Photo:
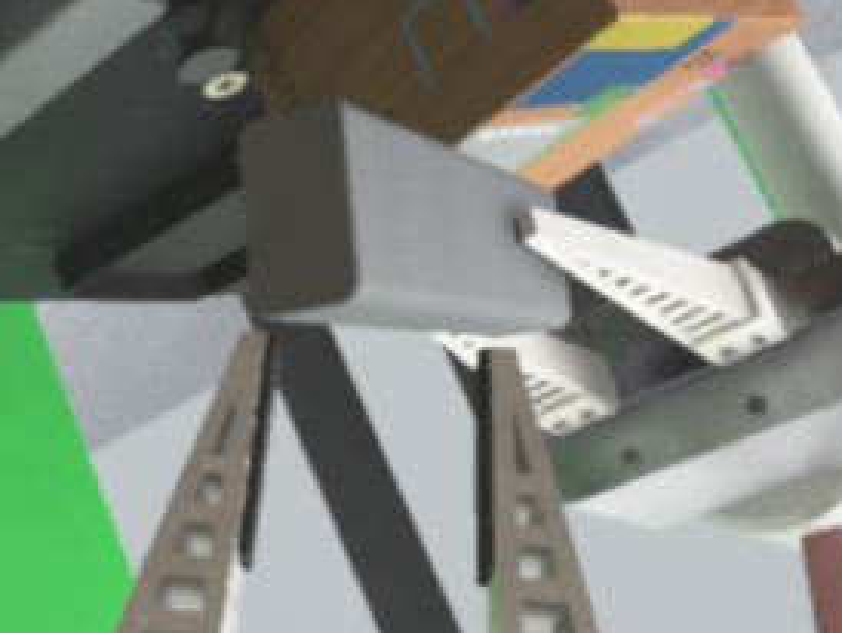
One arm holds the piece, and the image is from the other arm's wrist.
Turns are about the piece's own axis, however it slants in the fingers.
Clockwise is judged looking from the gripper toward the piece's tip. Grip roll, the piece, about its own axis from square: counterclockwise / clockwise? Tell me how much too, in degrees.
Counterclockwise, 16.7°

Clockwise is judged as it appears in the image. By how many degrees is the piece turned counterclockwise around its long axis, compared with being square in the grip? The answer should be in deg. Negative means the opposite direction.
-16.7
